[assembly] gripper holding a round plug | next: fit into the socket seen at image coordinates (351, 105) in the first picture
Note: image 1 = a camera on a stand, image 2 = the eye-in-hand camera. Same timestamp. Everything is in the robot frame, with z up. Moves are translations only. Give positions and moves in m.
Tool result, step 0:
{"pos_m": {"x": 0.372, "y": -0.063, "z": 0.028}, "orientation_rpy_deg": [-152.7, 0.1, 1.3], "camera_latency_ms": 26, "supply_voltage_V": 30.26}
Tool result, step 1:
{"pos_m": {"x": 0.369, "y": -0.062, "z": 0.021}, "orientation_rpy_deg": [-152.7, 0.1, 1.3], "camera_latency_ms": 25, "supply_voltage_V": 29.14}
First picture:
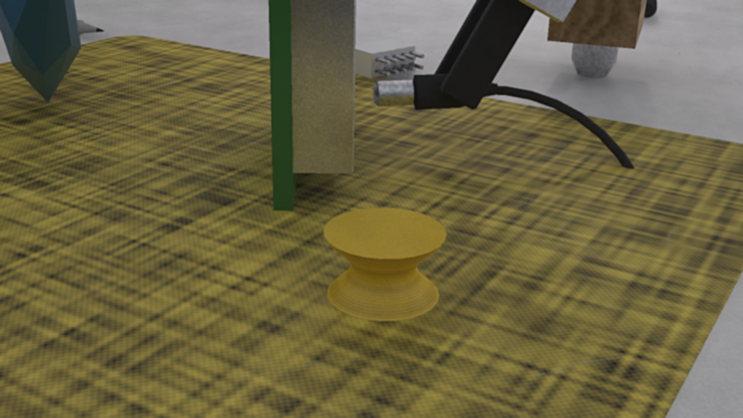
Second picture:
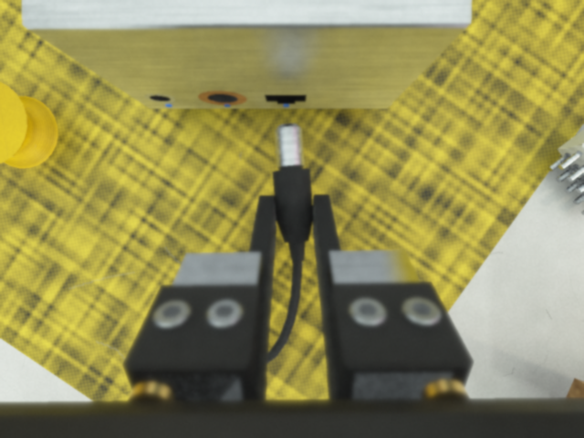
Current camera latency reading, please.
25 ms

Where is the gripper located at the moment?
{"x": 0.369, "y": -0.062, "z": 0.021}

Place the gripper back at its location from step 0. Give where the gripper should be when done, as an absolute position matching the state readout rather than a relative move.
{"x": 0.372, "y": -0.063, "z": 0.028}
